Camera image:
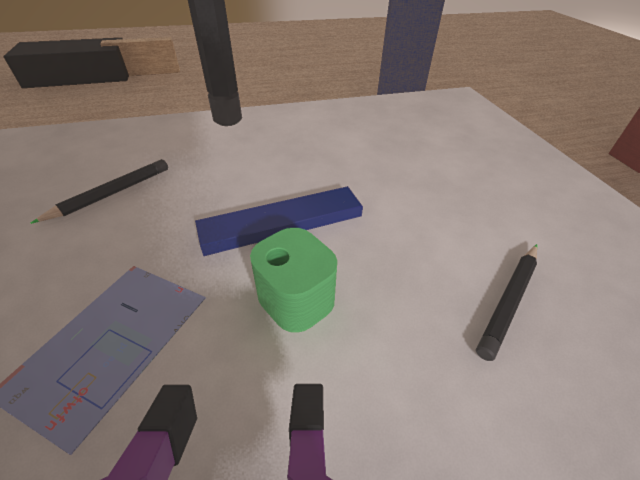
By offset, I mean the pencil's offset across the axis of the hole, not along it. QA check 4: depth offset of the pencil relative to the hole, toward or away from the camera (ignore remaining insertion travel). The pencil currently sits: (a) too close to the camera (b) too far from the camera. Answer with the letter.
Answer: a
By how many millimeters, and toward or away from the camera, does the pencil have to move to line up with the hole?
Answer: 7 mm away from the camera.
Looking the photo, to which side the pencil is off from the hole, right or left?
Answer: Left
